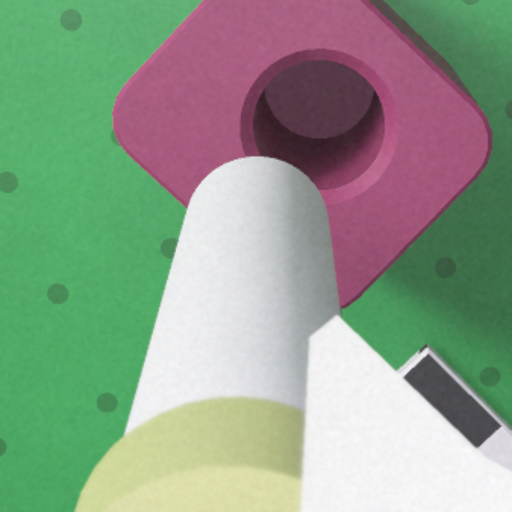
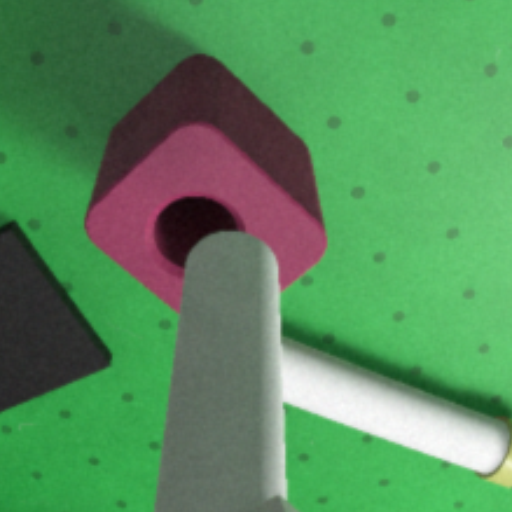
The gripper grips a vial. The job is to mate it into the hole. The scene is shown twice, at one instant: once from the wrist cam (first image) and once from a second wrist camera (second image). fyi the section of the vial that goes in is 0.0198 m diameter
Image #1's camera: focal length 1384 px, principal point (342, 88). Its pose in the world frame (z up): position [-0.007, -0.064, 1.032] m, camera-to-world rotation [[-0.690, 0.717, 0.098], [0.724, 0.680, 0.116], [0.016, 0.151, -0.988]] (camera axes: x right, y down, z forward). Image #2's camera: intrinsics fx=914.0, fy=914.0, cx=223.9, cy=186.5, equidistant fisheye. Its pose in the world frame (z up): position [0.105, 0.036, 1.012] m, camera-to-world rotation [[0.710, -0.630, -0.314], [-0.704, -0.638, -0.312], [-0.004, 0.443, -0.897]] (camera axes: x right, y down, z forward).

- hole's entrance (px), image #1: (319, 127)
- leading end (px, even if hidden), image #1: (257, 225)
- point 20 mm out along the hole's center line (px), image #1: (319, 152)
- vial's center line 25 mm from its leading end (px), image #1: (253, 278)
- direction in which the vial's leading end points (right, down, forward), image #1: [-0.04, -0.16, 0.99]
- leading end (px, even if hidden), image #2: (231, 269)
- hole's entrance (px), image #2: (195, 237)
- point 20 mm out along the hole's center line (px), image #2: (192, 281)
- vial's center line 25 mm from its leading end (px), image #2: (228, 336)
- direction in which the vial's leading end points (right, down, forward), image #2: [0.03, -0.43, 0.90]
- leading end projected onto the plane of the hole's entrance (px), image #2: (231, 207)
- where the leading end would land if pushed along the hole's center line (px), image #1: (265, 180)
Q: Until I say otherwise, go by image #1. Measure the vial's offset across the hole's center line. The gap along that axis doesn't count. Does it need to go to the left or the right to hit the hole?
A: right
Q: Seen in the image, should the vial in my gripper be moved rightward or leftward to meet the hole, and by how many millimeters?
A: Rightward, 8.6 mm
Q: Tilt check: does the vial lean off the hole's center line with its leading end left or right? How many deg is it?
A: 2° left
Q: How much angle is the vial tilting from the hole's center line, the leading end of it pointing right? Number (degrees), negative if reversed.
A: -2
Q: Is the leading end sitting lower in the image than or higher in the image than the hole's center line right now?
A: lower
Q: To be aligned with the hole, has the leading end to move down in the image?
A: no
